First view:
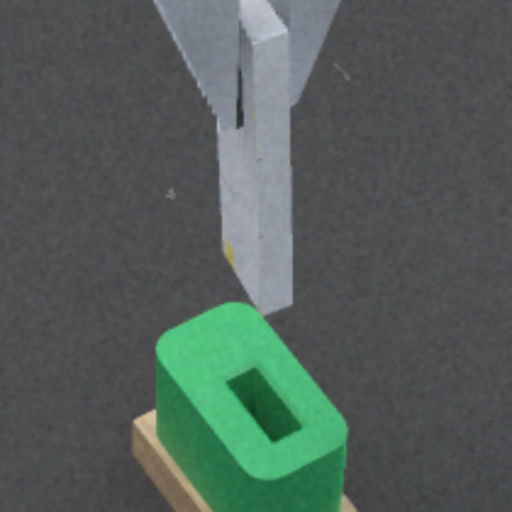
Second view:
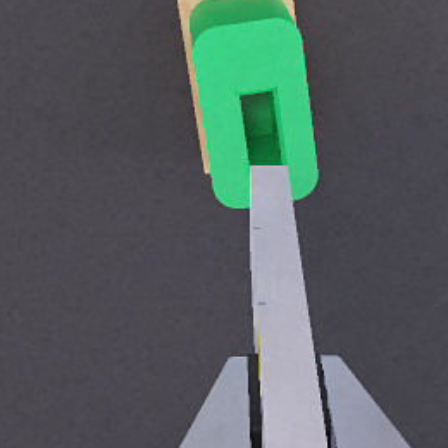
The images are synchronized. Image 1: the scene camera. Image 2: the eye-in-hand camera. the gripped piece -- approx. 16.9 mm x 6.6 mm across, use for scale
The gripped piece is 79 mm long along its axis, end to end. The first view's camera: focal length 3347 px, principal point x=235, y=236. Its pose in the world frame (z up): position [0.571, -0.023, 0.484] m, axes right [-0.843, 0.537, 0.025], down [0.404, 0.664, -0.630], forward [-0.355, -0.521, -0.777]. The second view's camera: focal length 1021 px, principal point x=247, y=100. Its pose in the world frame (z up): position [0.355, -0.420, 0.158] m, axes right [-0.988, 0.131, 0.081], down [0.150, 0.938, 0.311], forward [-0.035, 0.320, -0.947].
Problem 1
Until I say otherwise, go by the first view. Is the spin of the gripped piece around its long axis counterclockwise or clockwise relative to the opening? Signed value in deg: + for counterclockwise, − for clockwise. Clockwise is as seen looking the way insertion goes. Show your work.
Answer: Across its tip, its midline runs from x=242, y=284 to x=273, y=272
Matched to the opening, that would run from x=243, y=286 to x=272, y=270
So it's rolled about 7° clockwise
So: -7

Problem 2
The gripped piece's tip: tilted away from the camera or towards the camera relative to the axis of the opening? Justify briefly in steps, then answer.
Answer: Tip at x=257, y=278
50 mm back along its center line: x=252, y=111
If it were straight, that would be at x=266, y=102
The difference has a component of 9.3 px towards the camera
At about 4.27 px/mm, that's 9.3 / 4.27 = 2.2 mm
Its back end leans asin(2.2 / 50) = 3° that way, so its tip points away from the camera
So: away

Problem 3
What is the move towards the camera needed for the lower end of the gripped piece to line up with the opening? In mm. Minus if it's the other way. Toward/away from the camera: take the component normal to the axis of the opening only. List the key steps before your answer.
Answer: The first view: tip at x=257, y=278, opening at x=264, y=401
The second view: tip at x=268, y=208, opening at x=261, y=132
Let g be the gap along the axis, d the offset away from the first view's camera, and s the offset to the right in the first view
s ≈ -2.4 mm
In the first view it looks 23.0 mm out along the axis: 0.59 g + 0.81 d = 23.0
In the second view it looks 13.4 mm out along the axis: 0.35 g - 0.69 d + 0.63 s = 13.4
Solving: g = 40.5 mm, d = -1.1 mm
So: -1.1

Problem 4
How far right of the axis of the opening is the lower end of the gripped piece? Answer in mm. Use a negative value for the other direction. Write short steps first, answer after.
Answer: Tip at x=257, y=278, opening at x=264, y=401
Gap along the axis ≈ 40.2 mm
Pushed straight in, it lands at x=251, y=404
Its miss has a component of 12.2 px left
Scale that way ≈ 5.07 px/mm
Offset = 12.2 / 5.07 = 2.4 mm
So: -2.4

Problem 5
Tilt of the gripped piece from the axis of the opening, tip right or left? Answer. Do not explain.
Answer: right
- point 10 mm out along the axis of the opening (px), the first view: x=265, y=371
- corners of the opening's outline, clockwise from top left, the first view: x=224, y=378, x=255, y=363, x=303, y=424, x=272, y=440
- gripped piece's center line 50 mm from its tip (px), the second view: x=282, y=369
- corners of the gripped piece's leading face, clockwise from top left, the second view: x=249, y=164, x=287, y=164, x=286, y=250, x=250, y=250
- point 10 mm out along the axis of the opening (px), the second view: x=266, y=149
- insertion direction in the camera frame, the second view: [-0.08, -0.31, 0.95]
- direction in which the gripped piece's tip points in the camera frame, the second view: [-0.02, -0.33, 0.94]
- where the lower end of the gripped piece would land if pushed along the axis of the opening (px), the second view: x=249, y=131

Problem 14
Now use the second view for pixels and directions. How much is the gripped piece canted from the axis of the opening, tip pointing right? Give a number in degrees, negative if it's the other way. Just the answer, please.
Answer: 4

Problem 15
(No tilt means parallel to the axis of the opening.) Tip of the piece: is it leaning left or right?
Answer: Right.
